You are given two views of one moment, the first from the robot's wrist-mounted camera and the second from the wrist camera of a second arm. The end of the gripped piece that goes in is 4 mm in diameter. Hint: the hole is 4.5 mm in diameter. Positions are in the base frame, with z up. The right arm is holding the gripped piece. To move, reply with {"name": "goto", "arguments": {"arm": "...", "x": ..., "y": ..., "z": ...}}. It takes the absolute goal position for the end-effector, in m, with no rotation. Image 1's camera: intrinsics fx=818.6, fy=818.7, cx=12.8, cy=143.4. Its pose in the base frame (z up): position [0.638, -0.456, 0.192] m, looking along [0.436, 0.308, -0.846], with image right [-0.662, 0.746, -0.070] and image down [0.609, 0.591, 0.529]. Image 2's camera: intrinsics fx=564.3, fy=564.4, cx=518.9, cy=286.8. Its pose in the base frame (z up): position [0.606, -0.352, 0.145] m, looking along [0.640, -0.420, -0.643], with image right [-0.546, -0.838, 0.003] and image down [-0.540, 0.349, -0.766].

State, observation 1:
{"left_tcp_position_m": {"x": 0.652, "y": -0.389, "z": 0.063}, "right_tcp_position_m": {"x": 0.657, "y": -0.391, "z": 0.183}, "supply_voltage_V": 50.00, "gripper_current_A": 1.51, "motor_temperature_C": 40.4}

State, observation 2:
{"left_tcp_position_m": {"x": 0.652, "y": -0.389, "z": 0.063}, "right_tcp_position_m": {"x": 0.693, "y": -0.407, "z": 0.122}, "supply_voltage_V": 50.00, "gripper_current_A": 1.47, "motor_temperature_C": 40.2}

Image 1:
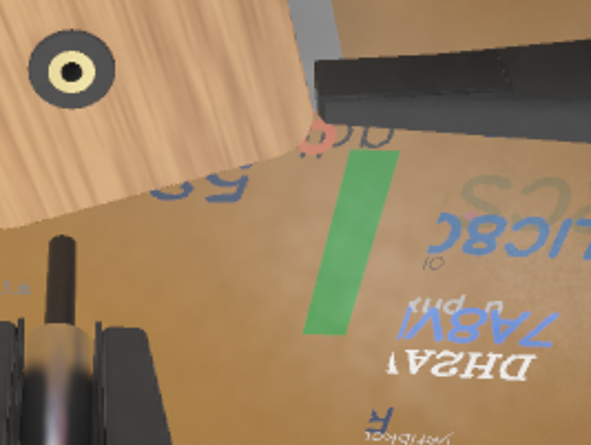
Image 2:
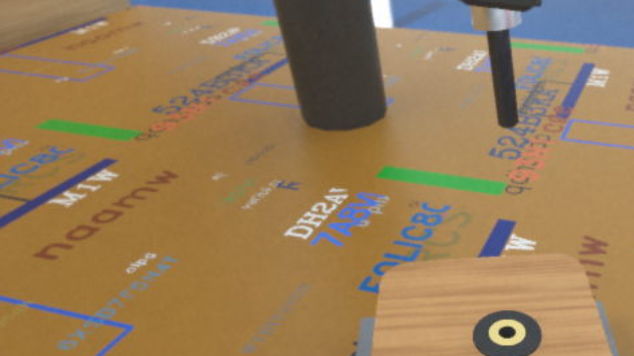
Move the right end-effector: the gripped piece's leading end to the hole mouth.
{"name": "goto", "arguments": {"arm": "right", "x": 0.693, "y": -0.406, "z": 0.067}}
